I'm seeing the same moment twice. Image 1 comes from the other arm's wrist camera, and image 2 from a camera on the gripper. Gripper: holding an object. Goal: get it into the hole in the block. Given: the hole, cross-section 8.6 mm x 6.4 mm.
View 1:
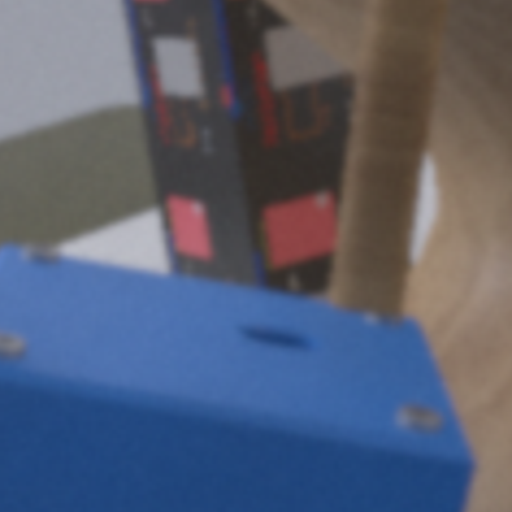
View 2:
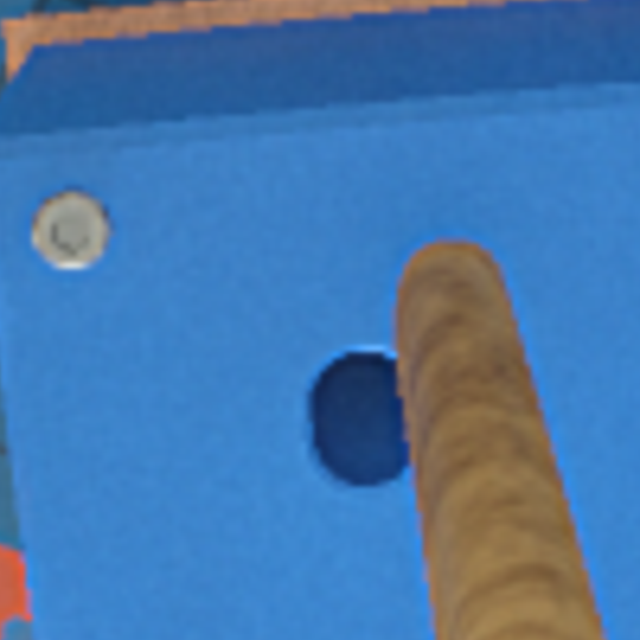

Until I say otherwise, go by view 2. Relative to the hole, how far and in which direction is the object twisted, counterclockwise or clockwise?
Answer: It's twisted 13.7° clockwise.

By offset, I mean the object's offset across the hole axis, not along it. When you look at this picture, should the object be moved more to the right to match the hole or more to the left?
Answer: left

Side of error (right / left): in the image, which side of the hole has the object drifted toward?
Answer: Right

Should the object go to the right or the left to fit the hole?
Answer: It should go to the left.

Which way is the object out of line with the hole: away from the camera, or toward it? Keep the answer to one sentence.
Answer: It is out of line toward the camera.

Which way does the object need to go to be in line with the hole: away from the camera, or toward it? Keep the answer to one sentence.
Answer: It needs to go away from the camera.

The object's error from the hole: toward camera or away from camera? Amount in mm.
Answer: Toward camera, 8 mm.

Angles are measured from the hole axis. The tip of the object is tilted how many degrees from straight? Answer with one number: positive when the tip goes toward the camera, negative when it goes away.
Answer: +4.3°

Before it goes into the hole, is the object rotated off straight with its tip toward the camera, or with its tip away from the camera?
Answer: It's rotated with its tip toward the camera.

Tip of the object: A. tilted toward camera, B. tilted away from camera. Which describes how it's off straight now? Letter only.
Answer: A
